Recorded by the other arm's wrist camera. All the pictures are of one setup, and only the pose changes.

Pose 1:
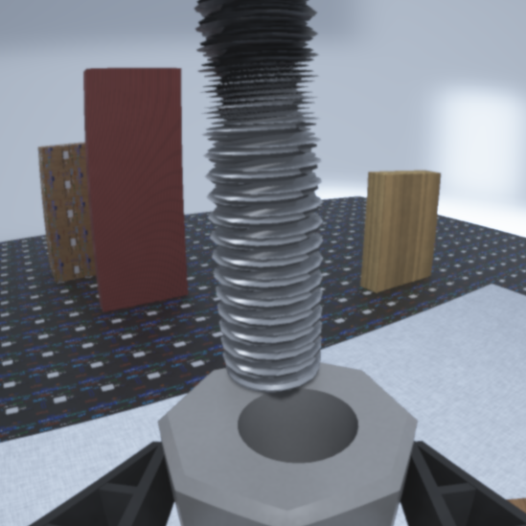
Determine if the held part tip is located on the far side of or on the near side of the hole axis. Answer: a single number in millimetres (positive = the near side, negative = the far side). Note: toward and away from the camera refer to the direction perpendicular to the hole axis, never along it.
-18

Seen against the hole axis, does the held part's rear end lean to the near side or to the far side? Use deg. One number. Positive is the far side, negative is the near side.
-4

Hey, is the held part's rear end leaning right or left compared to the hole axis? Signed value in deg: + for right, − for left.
-1

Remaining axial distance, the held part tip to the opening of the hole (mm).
1 mm

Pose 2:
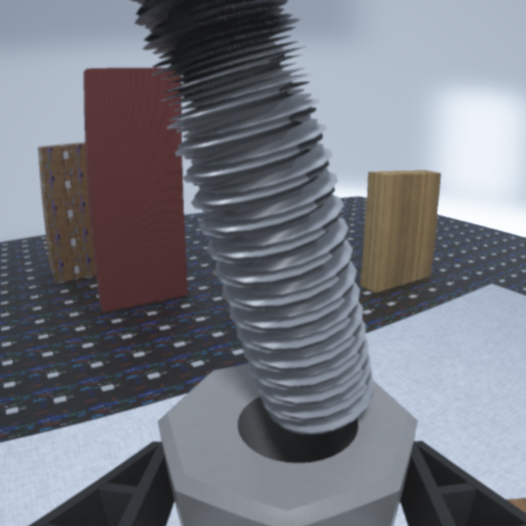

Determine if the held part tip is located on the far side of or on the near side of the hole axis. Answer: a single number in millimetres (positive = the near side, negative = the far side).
-5

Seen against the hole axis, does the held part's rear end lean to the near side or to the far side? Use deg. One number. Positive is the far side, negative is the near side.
-9

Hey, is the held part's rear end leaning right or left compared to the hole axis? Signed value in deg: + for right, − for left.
-13

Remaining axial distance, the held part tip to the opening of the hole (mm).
3 mm

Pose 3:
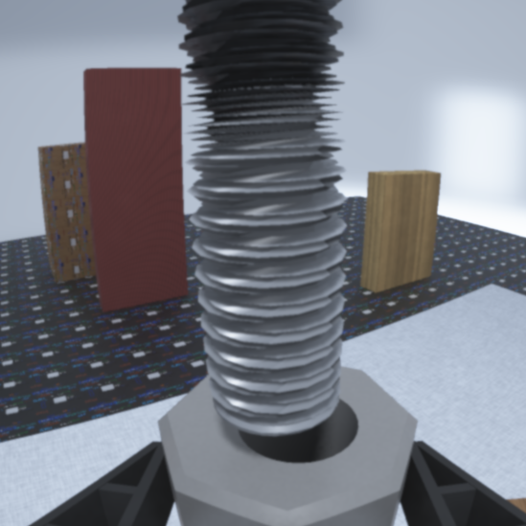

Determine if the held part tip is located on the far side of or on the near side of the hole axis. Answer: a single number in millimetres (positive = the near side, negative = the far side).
4

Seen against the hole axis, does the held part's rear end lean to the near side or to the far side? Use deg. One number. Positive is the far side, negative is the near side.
-2

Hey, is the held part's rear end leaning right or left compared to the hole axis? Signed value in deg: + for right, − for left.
-1

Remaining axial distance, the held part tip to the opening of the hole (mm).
8 mm

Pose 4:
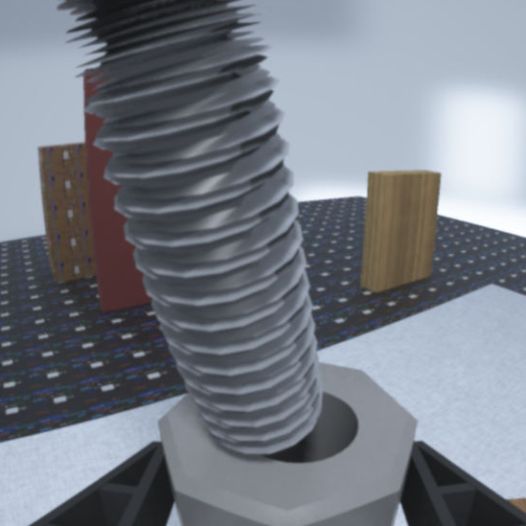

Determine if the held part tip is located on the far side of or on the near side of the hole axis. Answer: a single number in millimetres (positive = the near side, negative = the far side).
2

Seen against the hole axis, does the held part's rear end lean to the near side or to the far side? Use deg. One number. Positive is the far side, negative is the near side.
-15

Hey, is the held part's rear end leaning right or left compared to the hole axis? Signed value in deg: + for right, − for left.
-8

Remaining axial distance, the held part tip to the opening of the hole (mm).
5 mm

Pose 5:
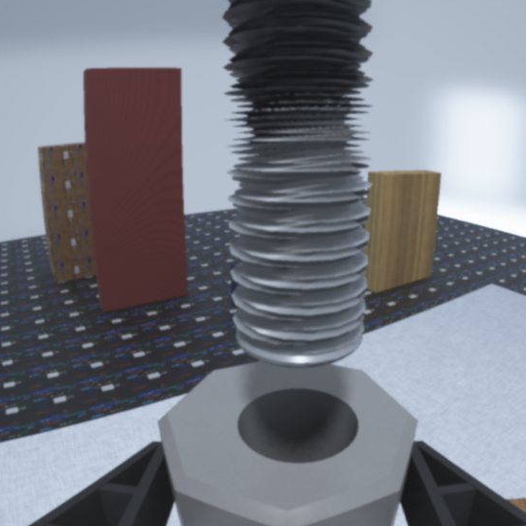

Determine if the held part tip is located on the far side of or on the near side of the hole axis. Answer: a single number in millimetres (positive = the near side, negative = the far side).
0

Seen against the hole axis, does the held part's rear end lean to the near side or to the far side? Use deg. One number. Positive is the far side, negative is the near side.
0

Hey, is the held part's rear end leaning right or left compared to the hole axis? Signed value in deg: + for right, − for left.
0

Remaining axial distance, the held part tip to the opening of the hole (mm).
17 mm

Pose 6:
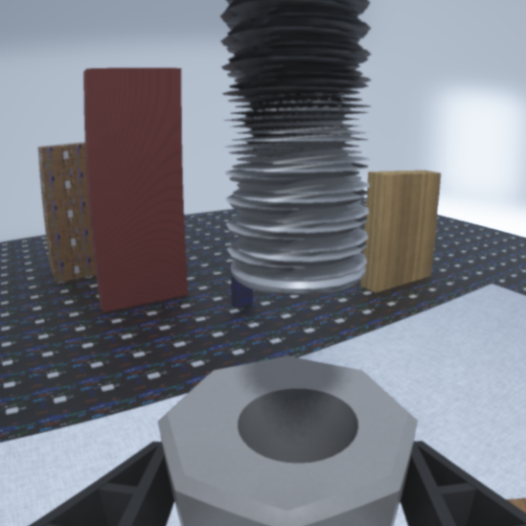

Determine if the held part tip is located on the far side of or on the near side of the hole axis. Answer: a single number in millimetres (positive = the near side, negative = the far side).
0

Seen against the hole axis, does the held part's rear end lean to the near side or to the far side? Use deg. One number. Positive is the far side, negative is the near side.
0

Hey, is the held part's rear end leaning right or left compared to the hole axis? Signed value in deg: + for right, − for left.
0

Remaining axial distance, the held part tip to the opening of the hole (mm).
27 mm

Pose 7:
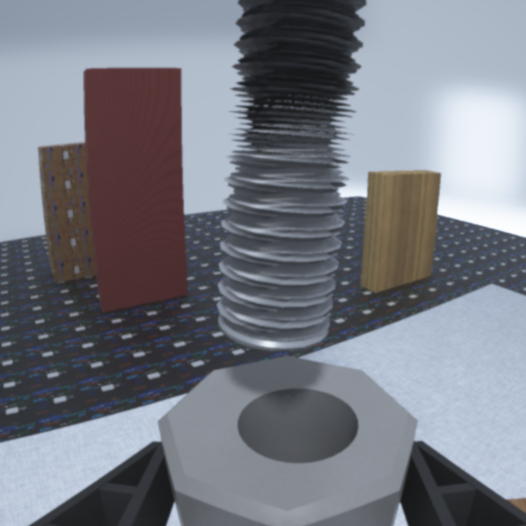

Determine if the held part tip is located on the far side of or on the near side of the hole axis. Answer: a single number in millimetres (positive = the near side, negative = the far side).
-9

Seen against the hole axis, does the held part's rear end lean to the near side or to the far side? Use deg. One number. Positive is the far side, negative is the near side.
0

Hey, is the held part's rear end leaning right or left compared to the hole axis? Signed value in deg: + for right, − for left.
6

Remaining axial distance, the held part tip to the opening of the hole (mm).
14 mm

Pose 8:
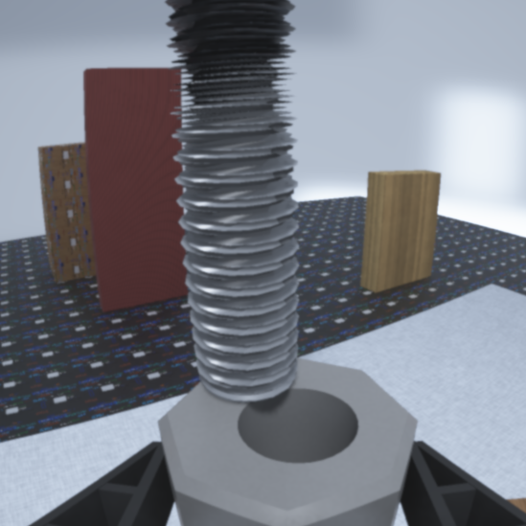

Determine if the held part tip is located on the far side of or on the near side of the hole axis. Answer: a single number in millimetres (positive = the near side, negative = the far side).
-15

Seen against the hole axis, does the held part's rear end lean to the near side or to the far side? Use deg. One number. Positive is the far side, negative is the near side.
-5

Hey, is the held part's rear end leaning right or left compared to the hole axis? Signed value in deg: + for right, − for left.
-1

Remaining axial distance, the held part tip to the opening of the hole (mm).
1 mm
